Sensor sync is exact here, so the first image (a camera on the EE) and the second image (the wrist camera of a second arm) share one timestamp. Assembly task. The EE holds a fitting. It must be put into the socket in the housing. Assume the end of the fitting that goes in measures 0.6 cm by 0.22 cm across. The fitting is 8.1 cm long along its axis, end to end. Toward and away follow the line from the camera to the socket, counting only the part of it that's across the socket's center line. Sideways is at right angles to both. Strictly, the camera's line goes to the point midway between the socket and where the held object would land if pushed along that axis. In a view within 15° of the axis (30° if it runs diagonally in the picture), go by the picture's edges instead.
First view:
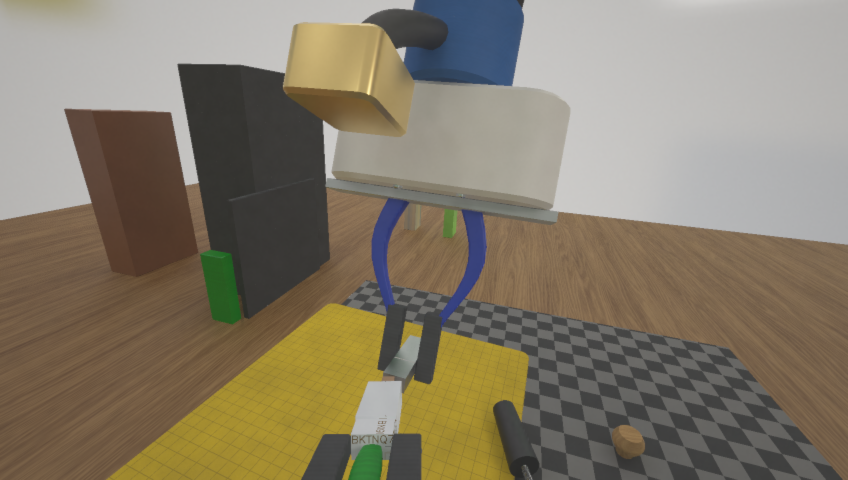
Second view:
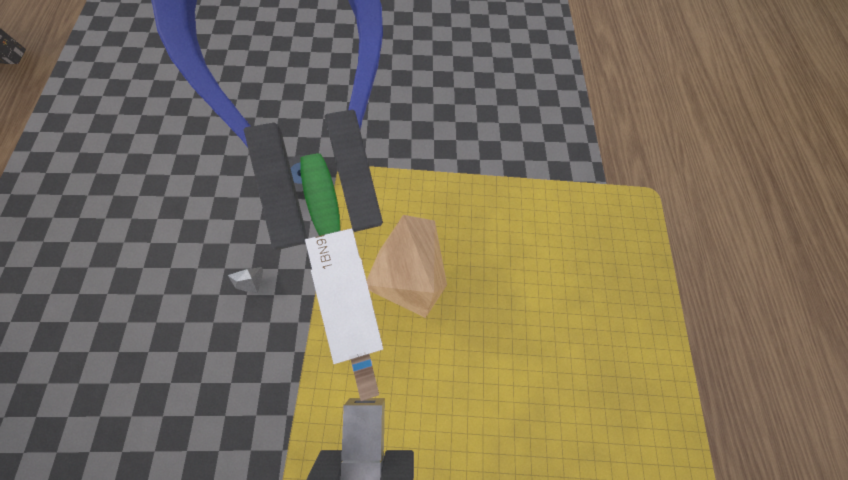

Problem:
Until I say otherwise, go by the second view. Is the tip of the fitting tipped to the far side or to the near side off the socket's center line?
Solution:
far side
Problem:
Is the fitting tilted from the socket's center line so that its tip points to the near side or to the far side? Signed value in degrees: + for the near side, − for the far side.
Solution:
-7
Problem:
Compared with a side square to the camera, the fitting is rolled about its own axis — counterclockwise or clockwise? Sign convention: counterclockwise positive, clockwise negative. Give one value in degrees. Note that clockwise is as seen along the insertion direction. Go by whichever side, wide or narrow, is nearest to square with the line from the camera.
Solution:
-4
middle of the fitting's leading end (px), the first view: [388, 378]
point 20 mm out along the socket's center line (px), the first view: [378, 407]
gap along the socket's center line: 2.3 mm
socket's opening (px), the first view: [393, 382]
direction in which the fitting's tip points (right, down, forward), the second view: [0.24, 0.97, -0.02]
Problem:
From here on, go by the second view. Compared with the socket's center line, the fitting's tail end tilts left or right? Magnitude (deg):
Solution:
15 degrees left
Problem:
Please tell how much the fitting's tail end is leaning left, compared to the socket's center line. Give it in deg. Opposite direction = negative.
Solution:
15
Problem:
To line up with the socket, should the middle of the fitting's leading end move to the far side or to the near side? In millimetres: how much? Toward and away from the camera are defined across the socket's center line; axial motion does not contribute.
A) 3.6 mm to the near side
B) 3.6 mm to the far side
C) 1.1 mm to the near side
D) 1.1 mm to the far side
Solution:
B
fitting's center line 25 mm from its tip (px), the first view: [382, 404]
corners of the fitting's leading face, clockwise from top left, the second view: [360, 398], [378, 392], [379, 395], [360, 401]
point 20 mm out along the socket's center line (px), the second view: [366, 339]
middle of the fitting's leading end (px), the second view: [370, 396]
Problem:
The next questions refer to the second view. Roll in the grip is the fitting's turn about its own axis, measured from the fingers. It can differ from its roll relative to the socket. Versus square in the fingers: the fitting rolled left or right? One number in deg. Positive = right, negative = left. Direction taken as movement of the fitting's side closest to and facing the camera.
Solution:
0
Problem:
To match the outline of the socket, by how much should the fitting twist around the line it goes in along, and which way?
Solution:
Clockwise, 9°.
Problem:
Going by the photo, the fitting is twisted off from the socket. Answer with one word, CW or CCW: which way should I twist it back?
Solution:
CW
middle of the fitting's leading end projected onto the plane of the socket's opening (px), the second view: [369, 404]
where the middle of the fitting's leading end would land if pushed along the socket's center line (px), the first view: [390, 376]
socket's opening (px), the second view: [365, 401]
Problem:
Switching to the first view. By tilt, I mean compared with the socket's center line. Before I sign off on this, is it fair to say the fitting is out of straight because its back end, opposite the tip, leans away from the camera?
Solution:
No
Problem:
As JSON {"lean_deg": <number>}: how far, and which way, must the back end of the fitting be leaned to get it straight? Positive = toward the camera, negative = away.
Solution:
{"lean_deg": -14}
